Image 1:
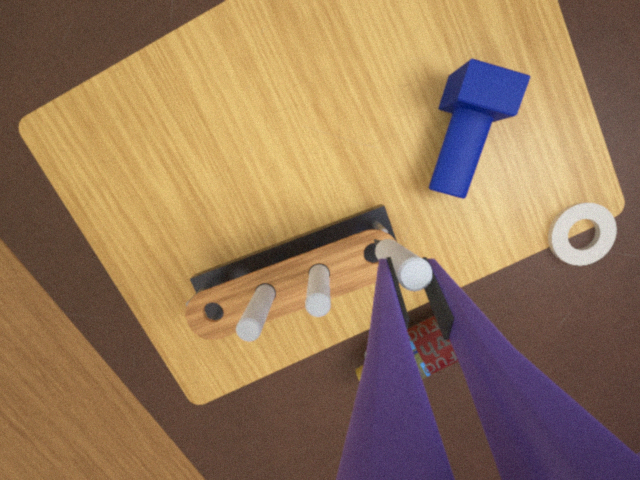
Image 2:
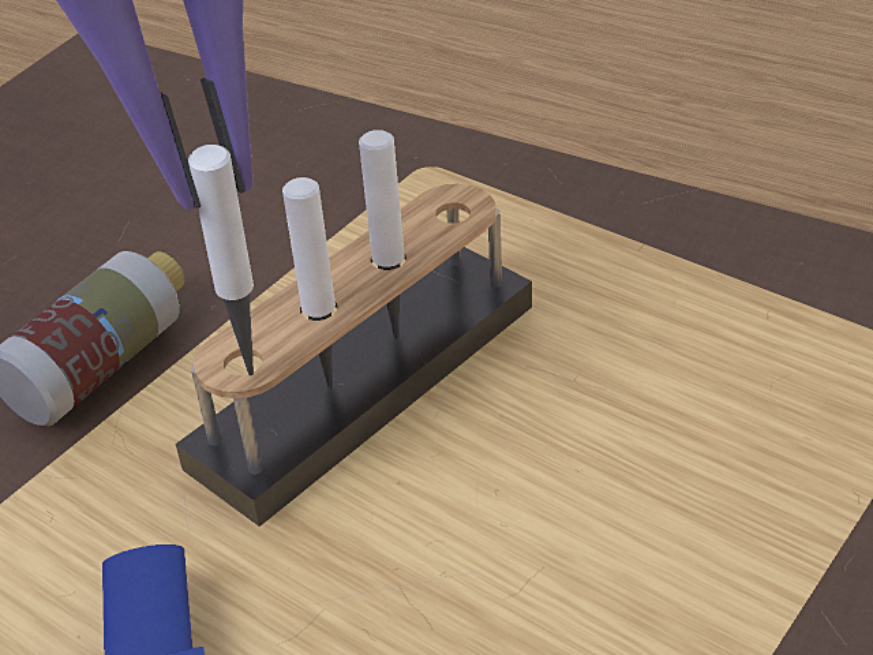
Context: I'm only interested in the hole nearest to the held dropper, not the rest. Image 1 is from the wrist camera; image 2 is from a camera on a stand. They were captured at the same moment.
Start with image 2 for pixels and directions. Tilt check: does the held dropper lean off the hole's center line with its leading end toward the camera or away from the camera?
away
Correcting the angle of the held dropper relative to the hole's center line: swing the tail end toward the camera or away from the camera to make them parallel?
away
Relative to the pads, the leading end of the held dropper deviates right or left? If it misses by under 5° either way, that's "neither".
neither
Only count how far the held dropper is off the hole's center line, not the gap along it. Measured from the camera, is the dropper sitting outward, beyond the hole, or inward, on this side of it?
Inward
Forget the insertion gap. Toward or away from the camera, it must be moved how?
Away from the camera
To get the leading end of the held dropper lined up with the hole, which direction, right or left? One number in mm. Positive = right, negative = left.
-1.9
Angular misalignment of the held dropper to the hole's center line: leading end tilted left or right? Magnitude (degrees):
0°
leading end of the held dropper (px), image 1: (375, 240)
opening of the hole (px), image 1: (374, 253)
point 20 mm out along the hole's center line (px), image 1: (379, 261)
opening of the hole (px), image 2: (243, 361)
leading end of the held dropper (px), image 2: (251, 373)
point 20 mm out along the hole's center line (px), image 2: (234, 318)
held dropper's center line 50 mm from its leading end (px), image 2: (230, 265)
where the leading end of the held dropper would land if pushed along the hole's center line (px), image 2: (251, 376)
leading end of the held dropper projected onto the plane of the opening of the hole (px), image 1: (374, 240)
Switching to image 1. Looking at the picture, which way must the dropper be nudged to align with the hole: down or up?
Down
